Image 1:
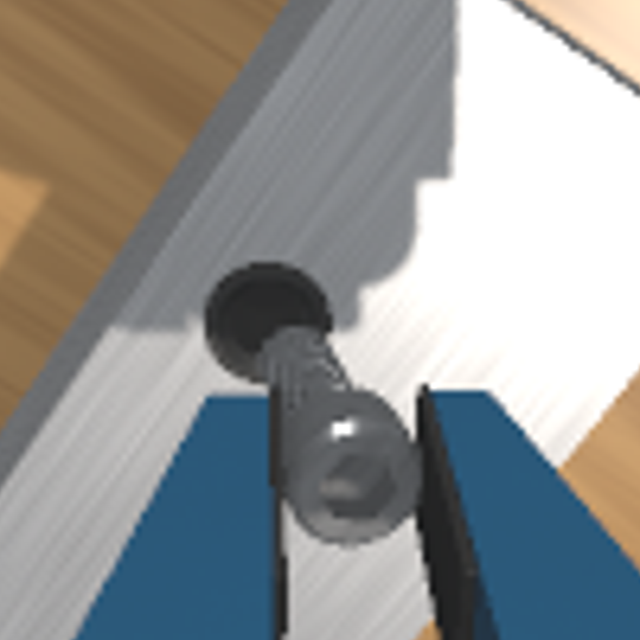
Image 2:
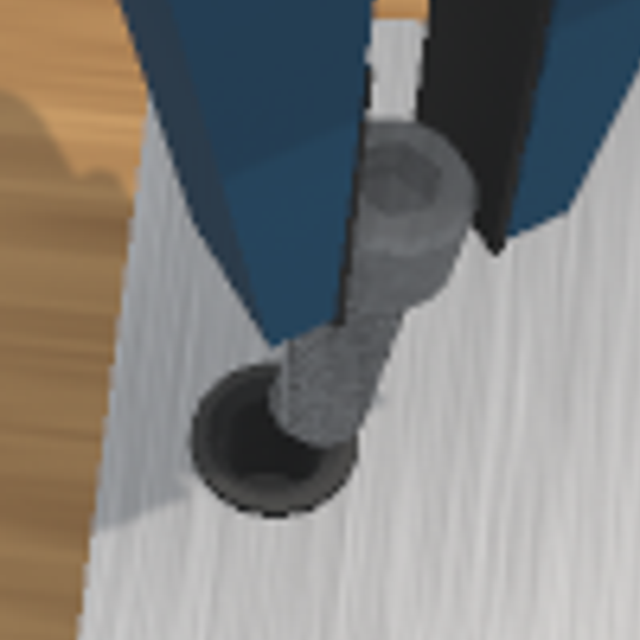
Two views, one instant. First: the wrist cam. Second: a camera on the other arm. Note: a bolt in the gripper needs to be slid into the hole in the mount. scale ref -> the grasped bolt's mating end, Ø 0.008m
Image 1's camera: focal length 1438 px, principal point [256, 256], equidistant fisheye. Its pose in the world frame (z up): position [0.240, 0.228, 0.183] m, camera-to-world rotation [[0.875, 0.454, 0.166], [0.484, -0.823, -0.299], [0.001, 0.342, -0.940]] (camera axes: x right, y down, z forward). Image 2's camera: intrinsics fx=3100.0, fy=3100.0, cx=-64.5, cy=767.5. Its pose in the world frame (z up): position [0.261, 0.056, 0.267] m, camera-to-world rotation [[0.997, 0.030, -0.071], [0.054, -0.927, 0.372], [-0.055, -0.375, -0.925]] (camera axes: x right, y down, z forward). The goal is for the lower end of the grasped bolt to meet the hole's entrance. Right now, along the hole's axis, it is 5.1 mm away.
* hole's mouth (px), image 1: [267, 326]
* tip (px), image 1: [295, 359]
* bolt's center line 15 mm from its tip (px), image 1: [324, 419]
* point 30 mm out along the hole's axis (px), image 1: [270, 458]
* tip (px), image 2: [318, 406]
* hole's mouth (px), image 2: [275, 435]
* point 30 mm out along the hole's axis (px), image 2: [294, 240]
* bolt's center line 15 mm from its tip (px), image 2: [356, 295]
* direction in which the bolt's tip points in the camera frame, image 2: [-0.08, 0.46, 0.88]
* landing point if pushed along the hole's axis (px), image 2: [314, 436]
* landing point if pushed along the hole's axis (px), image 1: [293, 340]

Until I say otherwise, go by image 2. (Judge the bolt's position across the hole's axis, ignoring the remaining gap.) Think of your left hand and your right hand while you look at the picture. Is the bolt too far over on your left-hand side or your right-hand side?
It's too far over on the right-hand side.

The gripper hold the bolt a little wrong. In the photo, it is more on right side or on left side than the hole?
Right side

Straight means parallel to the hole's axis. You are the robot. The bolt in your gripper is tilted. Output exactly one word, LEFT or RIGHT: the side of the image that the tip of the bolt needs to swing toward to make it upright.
RIGHT

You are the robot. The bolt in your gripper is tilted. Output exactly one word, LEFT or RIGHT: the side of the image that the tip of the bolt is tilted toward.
LEFT

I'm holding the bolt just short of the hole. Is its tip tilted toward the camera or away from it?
Toward the camera.
